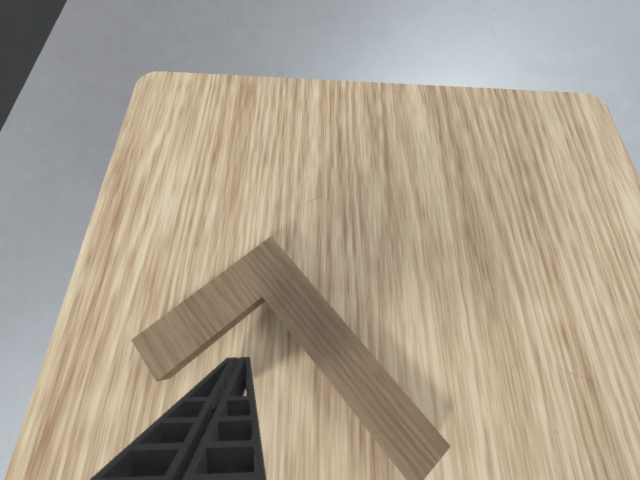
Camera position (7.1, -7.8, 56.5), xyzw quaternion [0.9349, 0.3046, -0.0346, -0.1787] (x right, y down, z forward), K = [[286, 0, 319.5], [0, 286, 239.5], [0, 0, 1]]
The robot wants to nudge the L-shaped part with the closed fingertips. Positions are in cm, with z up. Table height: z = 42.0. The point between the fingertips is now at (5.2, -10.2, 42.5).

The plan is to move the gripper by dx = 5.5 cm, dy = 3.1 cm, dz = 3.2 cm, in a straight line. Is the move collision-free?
Yes

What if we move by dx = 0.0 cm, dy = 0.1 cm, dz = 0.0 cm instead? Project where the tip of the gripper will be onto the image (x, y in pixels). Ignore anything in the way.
(240, 368)

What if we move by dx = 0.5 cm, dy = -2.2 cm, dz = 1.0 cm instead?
(202, 433)

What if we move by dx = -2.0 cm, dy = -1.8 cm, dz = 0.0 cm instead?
(176, 379)
